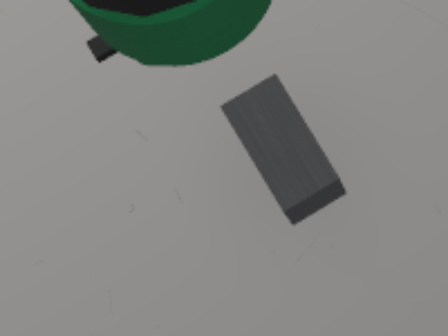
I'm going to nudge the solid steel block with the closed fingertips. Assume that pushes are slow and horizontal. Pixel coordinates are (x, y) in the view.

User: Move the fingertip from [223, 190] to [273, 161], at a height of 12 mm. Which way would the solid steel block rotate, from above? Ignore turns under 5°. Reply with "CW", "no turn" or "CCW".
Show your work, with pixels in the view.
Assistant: In the view, it goes mostly right.
The center of mass is at [284, 150].
The push's line passes through the center of mass.
Pushing right, through the center of mass, slides it with almost no turn.
Answer: no turn
